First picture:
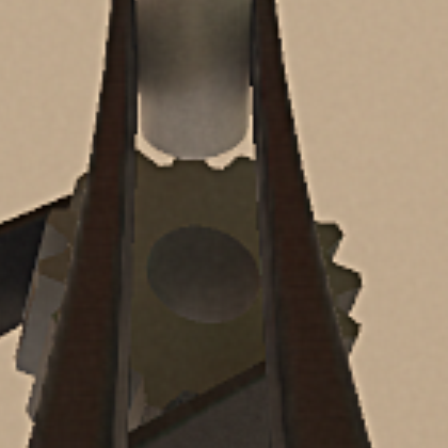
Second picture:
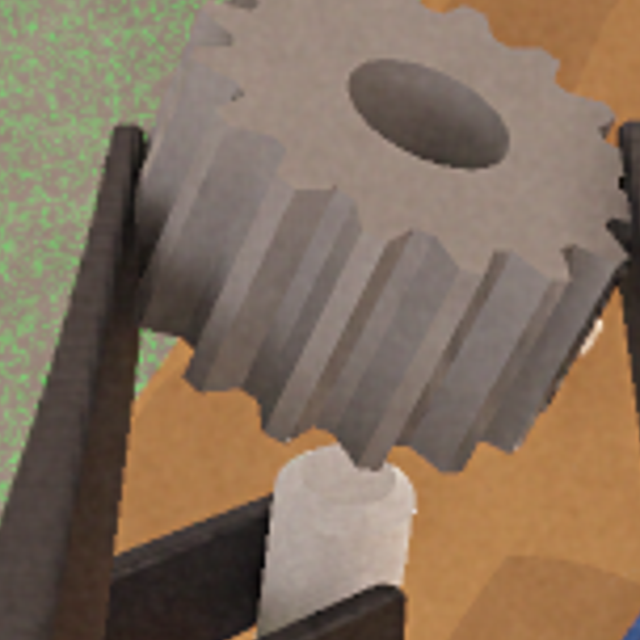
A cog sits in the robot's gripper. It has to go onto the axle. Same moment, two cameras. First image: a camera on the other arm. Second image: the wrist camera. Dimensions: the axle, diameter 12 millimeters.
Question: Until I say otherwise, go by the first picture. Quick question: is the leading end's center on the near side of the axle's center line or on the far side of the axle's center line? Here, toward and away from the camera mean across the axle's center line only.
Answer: Near side
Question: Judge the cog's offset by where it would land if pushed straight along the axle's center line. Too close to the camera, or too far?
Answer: Too close.
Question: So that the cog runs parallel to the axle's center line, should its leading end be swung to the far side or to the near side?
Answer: Far side
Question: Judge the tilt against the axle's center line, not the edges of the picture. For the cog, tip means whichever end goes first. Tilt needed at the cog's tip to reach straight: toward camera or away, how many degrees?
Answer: Away, 9°
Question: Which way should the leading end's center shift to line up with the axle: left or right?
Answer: Left
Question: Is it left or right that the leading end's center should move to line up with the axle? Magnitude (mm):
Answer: Left, 0.9 mm
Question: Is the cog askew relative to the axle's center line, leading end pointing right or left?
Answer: Right
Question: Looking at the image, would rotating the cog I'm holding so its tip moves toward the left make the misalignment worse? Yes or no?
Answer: No
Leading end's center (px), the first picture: (203, 273)
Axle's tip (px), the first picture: (194, 135)
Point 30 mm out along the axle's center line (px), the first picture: (196, 326)
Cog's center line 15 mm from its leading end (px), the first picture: (177, 345)
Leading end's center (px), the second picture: (335, 304)
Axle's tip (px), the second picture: (347, 474)
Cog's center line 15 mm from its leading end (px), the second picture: (406, 160)
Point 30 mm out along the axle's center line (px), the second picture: (393, 169)
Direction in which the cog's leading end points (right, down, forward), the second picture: [-0.38, 0.77, 0.51]
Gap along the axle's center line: 17.9 mm
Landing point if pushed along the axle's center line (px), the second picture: (310, 480)
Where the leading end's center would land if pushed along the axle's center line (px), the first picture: (203, 155)
